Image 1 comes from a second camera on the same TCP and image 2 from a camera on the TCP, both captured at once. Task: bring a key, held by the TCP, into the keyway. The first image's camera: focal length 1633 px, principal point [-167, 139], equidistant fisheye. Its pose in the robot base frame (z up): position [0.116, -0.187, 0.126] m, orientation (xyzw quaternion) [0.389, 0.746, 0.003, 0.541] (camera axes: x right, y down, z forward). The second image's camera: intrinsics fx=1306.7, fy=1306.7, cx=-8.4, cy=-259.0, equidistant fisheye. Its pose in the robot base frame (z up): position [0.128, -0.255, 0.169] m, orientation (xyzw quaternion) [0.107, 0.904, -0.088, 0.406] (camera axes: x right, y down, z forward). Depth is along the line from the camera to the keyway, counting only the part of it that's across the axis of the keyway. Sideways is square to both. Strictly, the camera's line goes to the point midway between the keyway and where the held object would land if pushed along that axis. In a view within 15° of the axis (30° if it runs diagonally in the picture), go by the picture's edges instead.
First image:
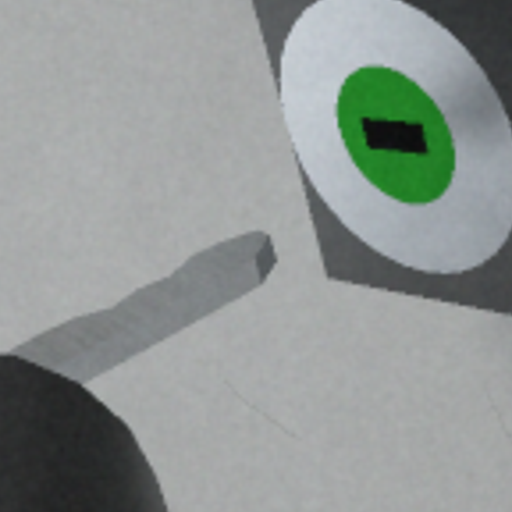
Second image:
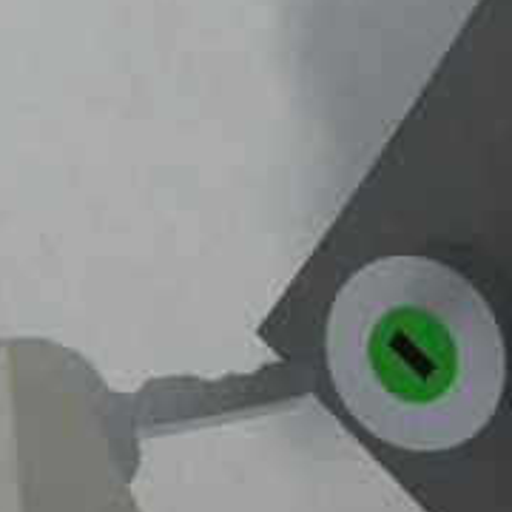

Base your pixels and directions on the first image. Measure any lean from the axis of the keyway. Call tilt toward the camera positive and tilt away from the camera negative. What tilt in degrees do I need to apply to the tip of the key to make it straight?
-11°

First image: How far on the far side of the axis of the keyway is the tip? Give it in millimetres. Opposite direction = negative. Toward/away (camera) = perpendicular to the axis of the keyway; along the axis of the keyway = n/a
7.1

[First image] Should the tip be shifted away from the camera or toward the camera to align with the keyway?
Toward

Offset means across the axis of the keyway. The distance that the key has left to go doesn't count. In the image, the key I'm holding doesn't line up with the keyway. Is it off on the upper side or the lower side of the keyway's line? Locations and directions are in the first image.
lower
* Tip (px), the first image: [267, 245]
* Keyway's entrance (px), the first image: [394, 135]
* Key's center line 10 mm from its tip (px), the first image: [164, 301]
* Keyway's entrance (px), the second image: [412, 355]
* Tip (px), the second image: [306, 377]
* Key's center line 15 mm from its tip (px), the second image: [206, 397]
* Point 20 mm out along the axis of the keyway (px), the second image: [314, 407]
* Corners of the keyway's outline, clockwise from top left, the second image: [399, 328], [437, 366], [424, 381], [387, 344]
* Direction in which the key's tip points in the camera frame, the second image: [0.85, 0.15, 0.50]
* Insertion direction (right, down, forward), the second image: [0.75, 0.07, 0.66]
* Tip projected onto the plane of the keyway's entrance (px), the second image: [360, 350]
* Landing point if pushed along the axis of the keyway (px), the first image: [357, 181]
